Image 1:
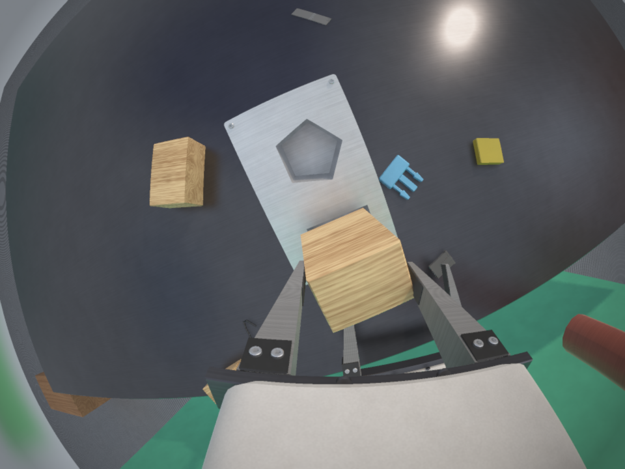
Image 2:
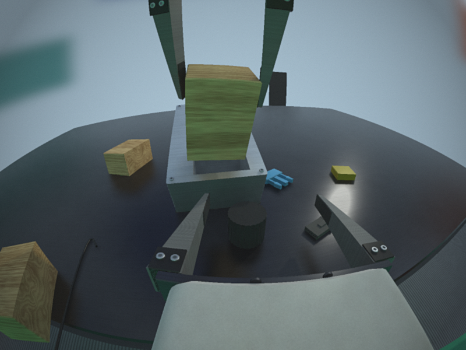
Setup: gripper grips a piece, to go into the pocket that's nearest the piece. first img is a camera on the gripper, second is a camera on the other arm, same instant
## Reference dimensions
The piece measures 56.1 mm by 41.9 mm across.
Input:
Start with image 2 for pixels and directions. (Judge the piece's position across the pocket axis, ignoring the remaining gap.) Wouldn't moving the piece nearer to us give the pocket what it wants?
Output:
Yes

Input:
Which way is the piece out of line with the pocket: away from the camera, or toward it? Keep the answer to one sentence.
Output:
It is out of line away from the camera.

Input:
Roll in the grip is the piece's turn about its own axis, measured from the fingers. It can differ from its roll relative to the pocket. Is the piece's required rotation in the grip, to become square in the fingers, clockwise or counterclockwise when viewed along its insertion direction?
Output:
Clockwise

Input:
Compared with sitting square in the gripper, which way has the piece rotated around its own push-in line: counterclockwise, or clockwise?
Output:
It has rotated counterclockwise, by 24 degrees.

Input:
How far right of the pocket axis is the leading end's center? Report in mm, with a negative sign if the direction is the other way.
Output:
-5

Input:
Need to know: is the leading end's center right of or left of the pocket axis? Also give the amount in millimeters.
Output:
Left, 5 mm

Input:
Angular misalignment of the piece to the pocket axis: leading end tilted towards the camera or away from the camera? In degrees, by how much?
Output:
0°

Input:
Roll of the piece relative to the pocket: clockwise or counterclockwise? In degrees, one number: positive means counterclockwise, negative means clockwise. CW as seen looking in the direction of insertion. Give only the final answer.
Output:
0
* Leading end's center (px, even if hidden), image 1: [340, 242]
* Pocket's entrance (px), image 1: [345, 238]
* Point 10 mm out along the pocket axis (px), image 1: [346, 242]
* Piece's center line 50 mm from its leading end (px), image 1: [354, 268]
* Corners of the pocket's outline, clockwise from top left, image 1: [306, 229], [367, 204], [382, 247], [324, 269]
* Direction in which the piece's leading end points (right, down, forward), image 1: [-0.08, -0.32, 0.94]
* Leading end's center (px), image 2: [214, 146]
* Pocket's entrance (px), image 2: [219, 157]
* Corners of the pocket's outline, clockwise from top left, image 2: [192, 147], [241, 143], [250, 169], [193, 174]
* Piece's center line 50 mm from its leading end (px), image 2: [218, 103]
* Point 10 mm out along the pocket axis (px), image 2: [219, 150]
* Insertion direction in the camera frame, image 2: [-0.04, 0.68, 0.73]
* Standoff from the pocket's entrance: 13 mm
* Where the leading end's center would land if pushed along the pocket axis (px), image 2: [214, 156]
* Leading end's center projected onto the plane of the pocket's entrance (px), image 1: [339, 237]
